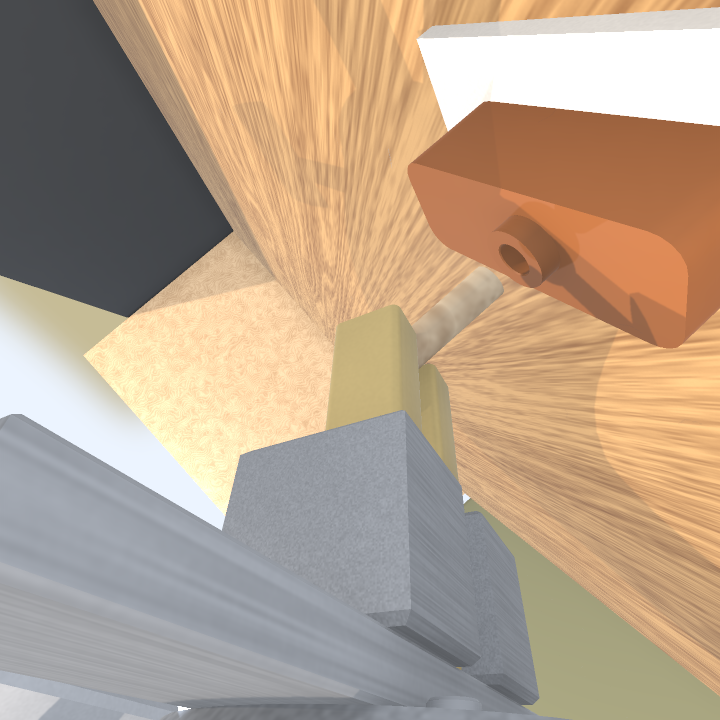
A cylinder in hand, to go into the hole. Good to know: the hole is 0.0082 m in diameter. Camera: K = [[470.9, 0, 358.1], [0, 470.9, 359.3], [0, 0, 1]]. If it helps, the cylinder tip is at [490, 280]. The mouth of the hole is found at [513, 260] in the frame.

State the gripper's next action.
It's lined up and straight, so guide it straight in.
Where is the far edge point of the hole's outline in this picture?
[507, 265]
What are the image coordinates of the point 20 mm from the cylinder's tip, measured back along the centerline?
[422, 341]
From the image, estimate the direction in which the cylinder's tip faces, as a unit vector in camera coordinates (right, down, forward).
[0.75, -0.66, 0.08]
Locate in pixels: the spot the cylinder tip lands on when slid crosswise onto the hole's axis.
[490, 280]
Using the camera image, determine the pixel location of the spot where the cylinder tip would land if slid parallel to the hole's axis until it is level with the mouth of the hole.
[513, 260]
